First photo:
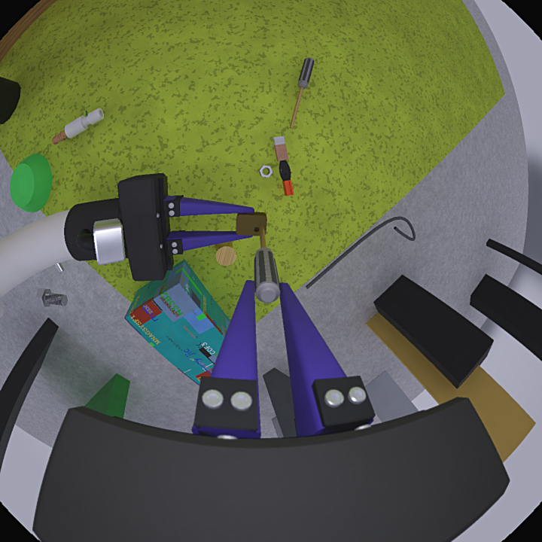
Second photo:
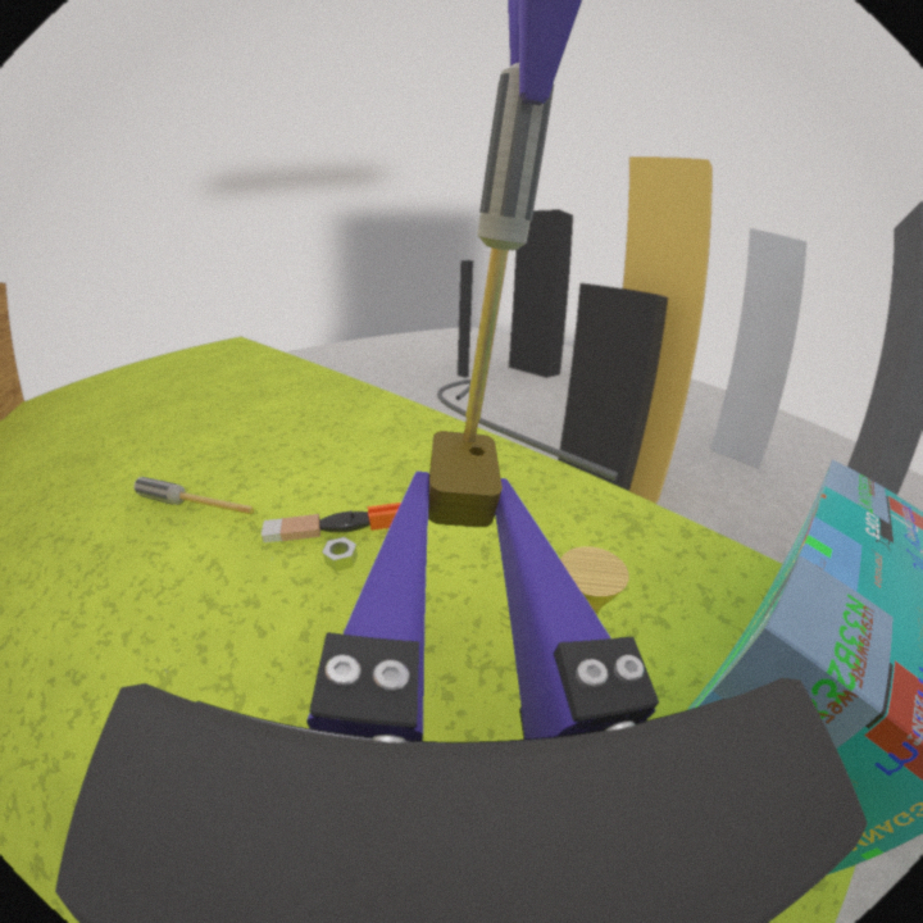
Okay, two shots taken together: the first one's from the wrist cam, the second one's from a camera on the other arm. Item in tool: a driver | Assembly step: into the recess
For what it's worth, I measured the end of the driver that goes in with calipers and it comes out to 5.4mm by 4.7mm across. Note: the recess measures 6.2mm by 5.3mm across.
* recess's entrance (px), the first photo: (256, 229)
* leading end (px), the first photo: (261, 227)
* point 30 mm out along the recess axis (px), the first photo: (256, 239)
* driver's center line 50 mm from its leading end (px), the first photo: (263, 244)
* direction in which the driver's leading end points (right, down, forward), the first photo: [-0.07, -0.48, 0.87]
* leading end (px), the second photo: (469, 439)
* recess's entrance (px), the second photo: (477, 450)
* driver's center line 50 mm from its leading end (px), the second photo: (490, 308)
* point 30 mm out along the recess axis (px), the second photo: (491, 376)
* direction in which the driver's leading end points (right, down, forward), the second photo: [-0.12, 0.78, 0.62]
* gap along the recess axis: 0.9 mm
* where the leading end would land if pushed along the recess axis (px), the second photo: (469, 441)
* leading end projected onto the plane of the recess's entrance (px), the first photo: (261, 227)
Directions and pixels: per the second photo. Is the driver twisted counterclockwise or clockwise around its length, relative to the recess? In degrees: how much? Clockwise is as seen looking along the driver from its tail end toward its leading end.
Unclear from this view: somewhere between 9° counterclockwise and 43° counterclockwise. A closer look or another angle would help.
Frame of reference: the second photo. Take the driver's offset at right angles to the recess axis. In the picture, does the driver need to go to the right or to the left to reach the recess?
It needs to go to the right.
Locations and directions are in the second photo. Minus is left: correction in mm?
3.5 mm
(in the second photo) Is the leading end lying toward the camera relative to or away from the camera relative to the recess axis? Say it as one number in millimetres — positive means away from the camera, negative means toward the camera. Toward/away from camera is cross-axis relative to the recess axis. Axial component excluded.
+4.8
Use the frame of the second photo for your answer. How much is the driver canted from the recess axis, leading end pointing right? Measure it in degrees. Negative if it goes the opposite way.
+1
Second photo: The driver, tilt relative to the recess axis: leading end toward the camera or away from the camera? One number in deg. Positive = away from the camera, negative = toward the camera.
0
